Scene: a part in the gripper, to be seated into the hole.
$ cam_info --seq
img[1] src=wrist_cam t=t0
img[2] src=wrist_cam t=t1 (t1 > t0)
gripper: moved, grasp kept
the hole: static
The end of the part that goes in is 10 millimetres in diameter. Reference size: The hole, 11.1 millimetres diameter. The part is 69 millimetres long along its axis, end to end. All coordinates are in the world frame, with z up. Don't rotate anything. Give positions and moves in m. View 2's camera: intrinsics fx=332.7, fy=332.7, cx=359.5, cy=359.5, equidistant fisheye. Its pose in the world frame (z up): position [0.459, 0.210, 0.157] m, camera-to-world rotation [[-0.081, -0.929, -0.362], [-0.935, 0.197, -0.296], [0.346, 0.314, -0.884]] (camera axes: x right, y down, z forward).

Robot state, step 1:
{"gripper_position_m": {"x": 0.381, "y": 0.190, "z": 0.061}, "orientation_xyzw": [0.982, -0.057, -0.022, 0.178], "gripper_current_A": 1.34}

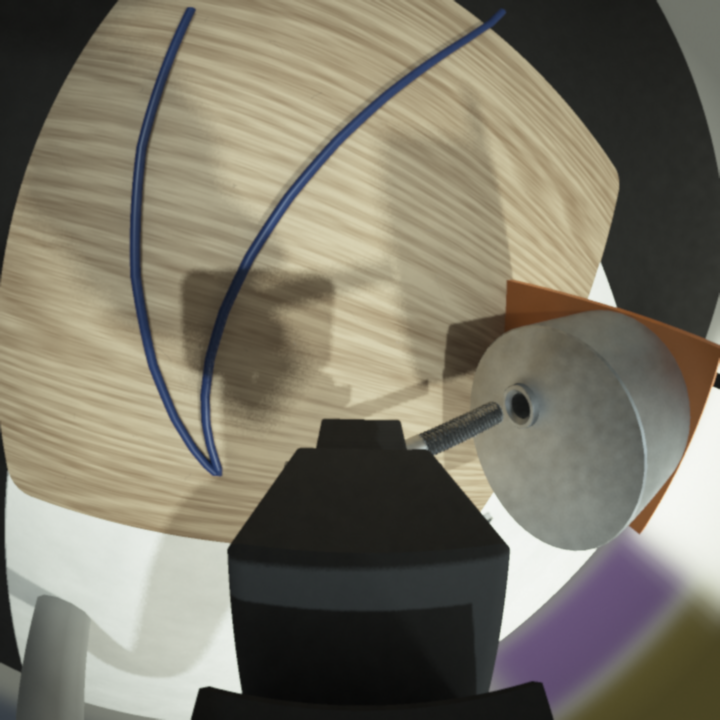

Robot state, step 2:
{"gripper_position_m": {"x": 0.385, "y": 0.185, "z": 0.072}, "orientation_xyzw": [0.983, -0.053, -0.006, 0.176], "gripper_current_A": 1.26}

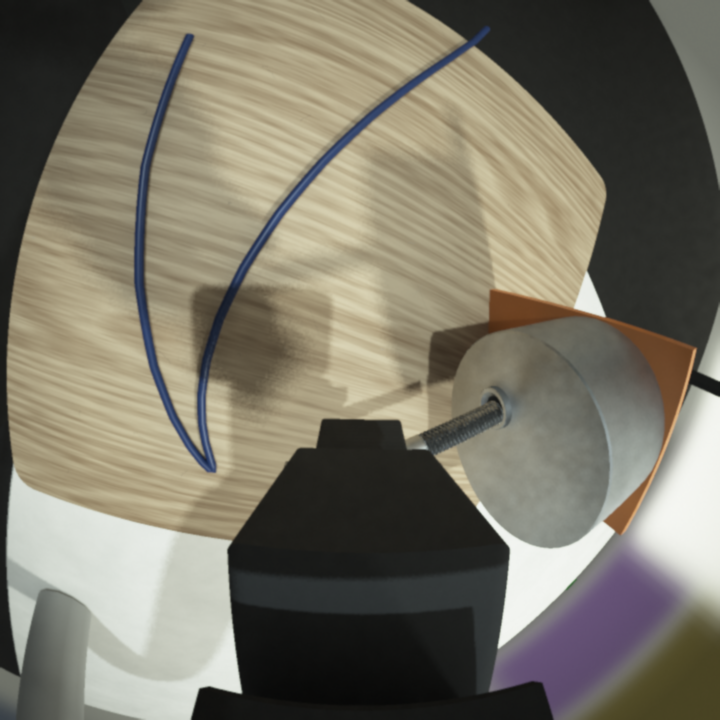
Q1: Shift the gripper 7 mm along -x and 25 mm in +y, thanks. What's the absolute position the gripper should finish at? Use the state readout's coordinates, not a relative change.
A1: {"x": 0.378, "y": 0.210, "z": 0.072}
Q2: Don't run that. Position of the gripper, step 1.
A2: {"x": 0.381, "y": 0.190, "z": 0.061}
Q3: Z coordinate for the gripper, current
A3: 0.072
